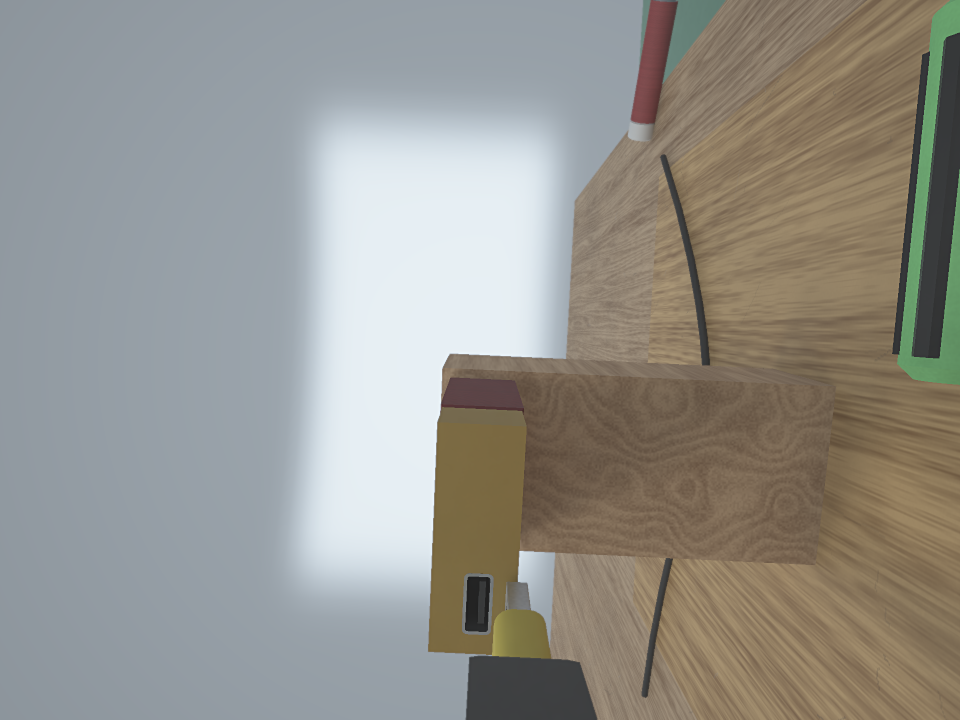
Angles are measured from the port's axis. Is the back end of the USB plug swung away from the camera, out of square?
Yes
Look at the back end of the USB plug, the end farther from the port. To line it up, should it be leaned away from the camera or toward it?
Toward it
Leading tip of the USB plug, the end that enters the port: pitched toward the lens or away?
Toward the lens
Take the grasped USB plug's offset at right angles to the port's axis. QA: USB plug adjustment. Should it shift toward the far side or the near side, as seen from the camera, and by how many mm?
Near side, 0.6 mm
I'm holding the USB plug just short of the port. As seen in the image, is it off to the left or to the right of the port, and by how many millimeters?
To the right, 8.0 mm
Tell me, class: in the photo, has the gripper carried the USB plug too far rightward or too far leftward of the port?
It has carried it too far rightward.
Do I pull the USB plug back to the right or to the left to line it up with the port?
left
